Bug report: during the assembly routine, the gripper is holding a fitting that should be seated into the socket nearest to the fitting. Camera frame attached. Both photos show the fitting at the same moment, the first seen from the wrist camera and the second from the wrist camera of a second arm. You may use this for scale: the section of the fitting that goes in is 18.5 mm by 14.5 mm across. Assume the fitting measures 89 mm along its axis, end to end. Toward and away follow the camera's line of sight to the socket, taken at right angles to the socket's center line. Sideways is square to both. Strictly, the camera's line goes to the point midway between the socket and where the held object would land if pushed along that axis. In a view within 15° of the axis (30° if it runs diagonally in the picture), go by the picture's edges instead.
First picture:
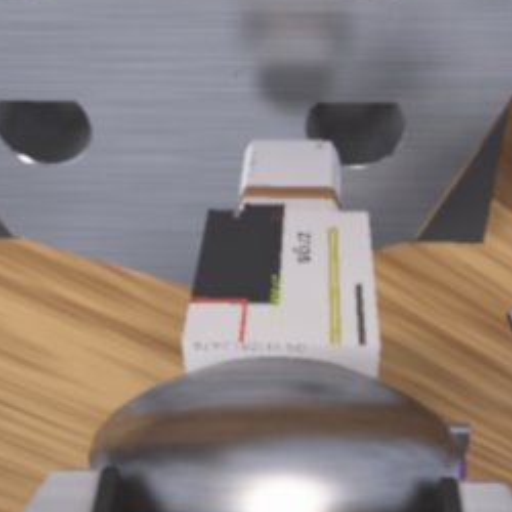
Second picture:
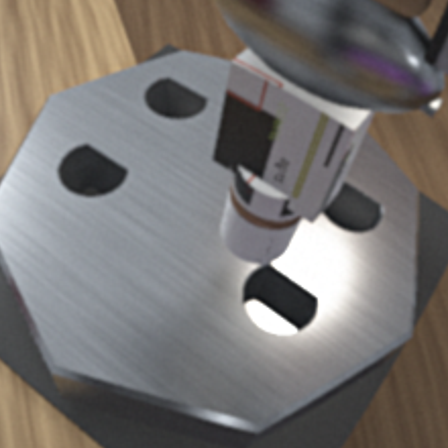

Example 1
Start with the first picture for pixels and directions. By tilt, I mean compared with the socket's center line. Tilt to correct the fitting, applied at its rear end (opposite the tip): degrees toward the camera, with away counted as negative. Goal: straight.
-3°
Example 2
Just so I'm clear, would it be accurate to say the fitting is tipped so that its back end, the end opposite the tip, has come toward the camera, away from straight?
Yes
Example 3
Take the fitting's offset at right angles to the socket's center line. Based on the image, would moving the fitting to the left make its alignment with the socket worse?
Yes
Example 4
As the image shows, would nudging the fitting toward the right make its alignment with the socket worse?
No
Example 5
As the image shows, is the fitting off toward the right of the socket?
No
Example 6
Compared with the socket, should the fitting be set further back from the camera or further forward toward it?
Further back
